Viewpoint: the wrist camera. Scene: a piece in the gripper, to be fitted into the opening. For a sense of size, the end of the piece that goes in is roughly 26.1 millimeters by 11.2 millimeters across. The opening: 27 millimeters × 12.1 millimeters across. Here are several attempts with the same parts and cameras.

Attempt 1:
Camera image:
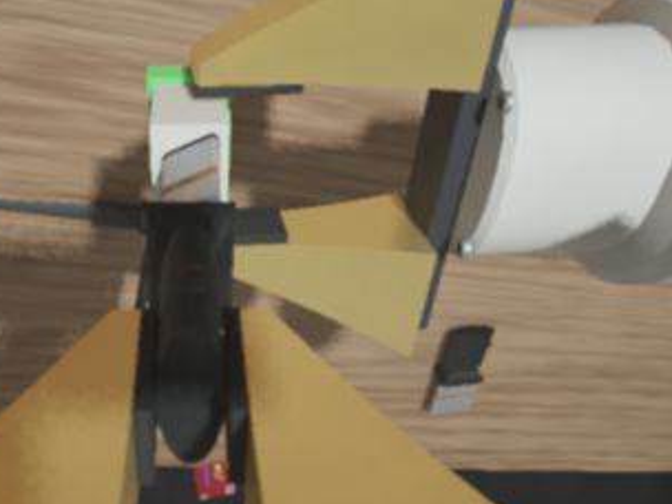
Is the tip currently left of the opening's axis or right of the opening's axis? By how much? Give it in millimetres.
0.0 mm

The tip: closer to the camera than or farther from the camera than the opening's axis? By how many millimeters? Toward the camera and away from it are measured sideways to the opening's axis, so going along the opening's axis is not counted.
0.0 mm

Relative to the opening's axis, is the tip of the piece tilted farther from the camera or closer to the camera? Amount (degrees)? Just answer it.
0 degrees

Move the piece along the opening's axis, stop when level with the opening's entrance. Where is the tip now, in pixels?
(189, 194)

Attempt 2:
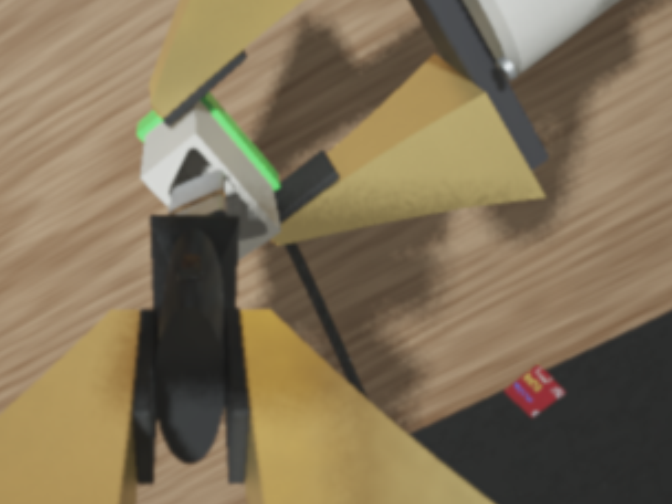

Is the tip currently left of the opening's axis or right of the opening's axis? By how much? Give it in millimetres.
Left, 3.5 mm

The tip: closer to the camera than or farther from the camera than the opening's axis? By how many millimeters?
Farther, 1.3 mm

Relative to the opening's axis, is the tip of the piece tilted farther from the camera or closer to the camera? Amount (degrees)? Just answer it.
Farther, 9 degrees

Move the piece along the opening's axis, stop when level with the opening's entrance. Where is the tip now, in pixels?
(197, 211)

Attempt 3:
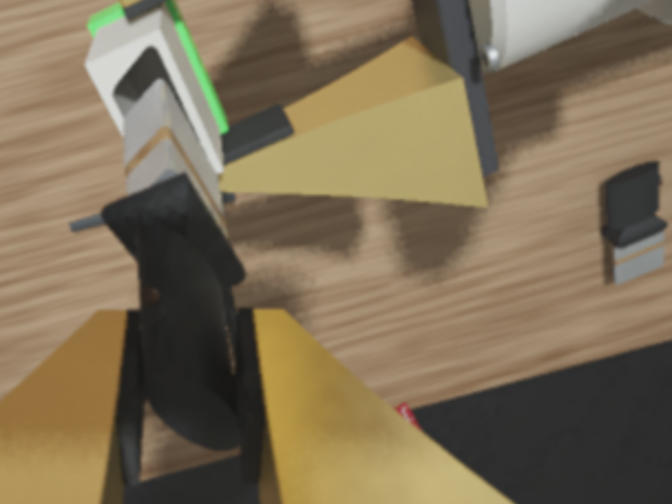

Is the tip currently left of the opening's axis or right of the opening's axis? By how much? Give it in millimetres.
Right, 2.0 mm

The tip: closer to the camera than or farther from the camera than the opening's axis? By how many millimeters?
Farther, 2.1 mm

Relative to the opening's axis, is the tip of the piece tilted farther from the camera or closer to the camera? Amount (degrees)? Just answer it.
Closer, 15 degrees

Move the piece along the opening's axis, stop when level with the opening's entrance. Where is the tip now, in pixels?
(167, 131)

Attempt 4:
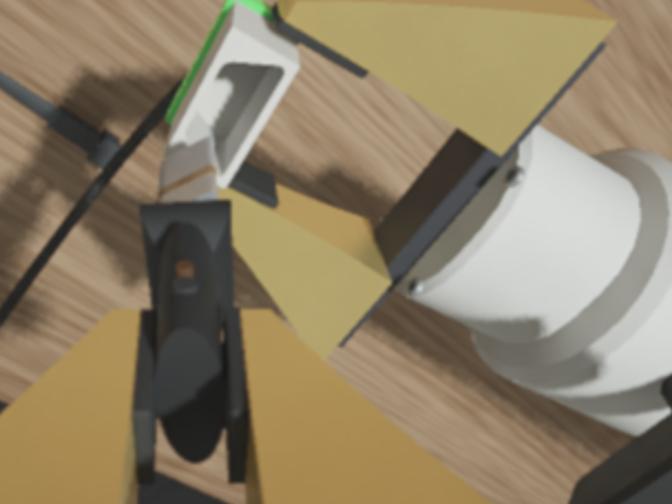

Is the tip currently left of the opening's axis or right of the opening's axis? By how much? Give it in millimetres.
Left, 5.5 mm

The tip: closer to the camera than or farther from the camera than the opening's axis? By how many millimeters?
Farther, 14.3 mm

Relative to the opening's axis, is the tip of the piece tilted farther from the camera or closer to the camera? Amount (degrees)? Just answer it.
Closer, 1 degree

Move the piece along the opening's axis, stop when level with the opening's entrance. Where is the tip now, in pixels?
(193, 173)
